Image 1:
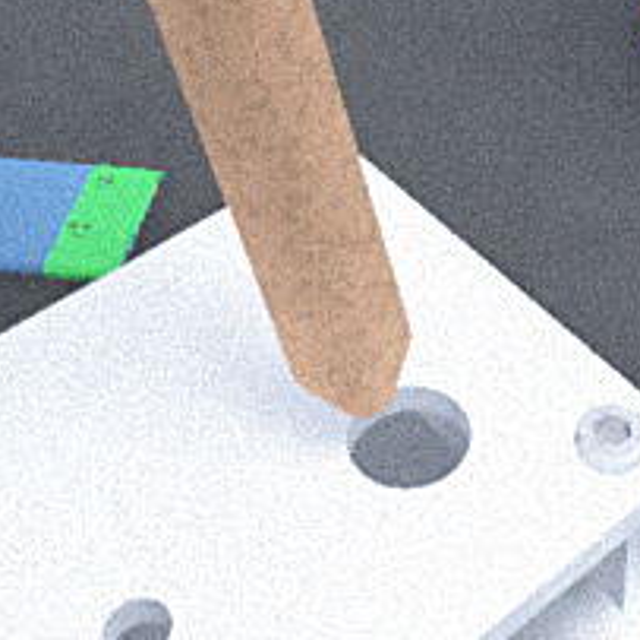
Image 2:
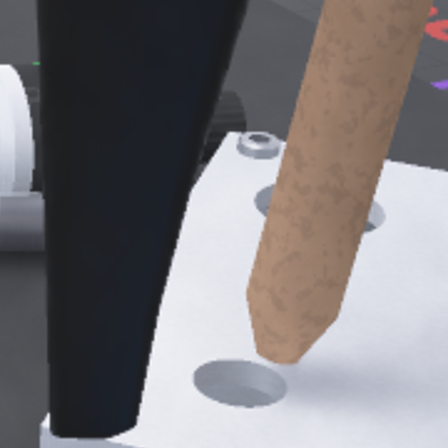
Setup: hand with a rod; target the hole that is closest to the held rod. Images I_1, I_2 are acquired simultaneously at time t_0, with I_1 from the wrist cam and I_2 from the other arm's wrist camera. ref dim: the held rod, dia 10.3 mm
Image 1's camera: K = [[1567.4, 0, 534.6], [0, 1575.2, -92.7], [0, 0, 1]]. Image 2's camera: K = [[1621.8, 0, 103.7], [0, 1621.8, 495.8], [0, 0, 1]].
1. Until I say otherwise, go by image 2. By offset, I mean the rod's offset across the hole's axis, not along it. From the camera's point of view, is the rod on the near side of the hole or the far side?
The far side.
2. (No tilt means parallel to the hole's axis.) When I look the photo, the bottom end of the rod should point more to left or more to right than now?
right
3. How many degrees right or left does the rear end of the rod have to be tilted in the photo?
6.4° left.
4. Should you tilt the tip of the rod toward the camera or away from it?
away
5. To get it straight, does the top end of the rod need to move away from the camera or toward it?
Toward
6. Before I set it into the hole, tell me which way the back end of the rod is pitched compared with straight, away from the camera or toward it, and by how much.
Away from the camera by 6.8°
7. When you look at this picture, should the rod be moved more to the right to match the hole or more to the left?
left
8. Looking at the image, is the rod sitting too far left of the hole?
No
